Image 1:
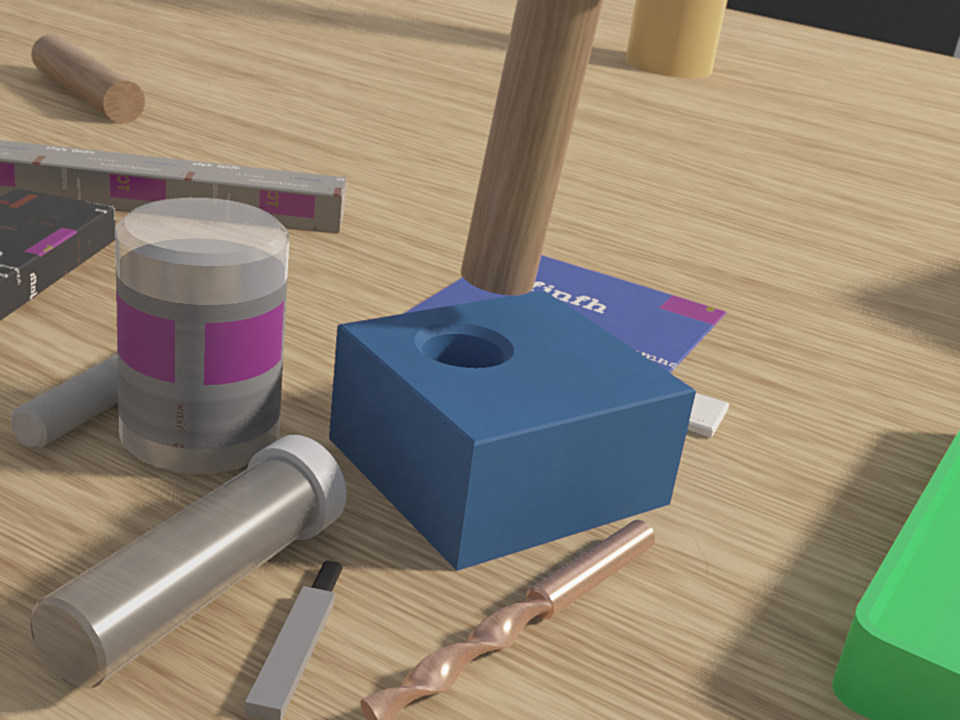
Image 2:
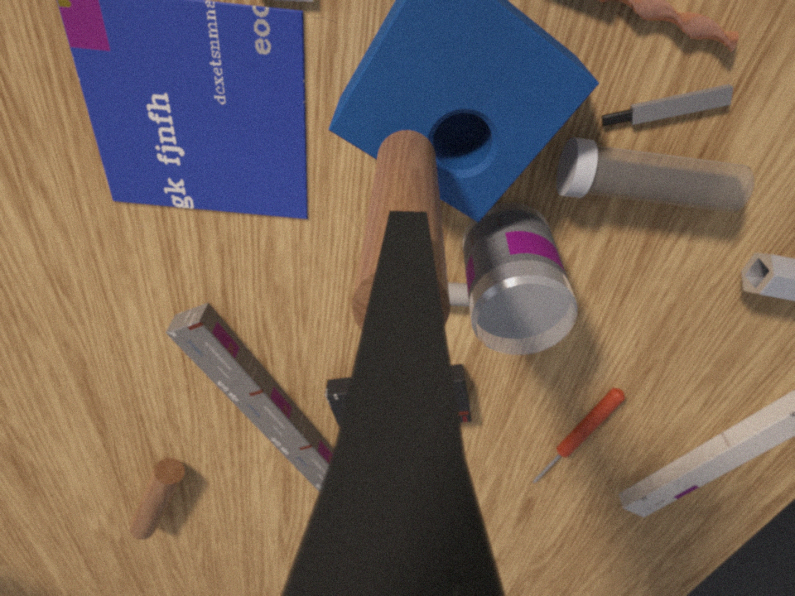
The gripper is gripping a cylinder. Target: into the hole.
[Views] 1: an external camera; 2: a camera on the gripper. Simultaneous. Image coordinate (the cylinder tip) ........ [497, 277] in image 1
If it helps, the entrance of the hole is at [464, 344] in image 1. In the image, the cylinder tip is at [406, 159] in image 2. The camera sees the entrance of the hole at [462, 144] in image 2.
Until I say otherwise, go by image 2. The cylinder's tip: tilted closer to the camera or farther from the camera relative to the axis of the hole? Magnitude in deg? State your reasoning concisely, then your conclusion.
If it were straight, the cylinder would be seen about 24° from end-on
It's seen about 19° from end-on
Its back end leans 24 - 19 = 5° closer to the camera, so its tip points farther from the camera
So: 5° farther
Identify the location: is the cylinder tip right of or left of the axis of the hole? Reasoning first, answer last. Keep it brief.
Tip at [406, 159], hole at [462, 144]
Gap along the axis ≈ 10.6 mm
Pushed straight in, it lands at [407, 145]
Its miss has a component of 55.4 px left
Scale that way ≈ 3.08 px/mm
Offset = 55.4 / 3.08 = 18.0 mm
So: Left
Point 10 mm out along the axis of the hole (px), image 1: [469, 305]
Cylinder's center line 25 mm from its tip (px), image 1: [518, 181]
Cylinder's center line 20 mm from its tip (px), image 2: [405, 183]
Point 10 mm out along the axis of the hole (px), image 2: [464, 157]
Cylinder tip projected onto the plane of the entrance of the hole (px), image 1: [491, 317]
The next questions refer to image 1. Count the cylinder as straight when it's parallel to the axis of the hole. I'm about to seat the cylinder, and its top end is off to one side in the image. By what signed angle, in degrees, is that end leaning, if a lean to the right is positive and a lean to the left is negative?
4°
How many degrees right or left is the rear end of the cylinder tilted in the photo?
4° right.
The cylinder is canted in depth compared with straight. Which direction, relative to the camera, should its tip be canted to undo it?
Toward the camera
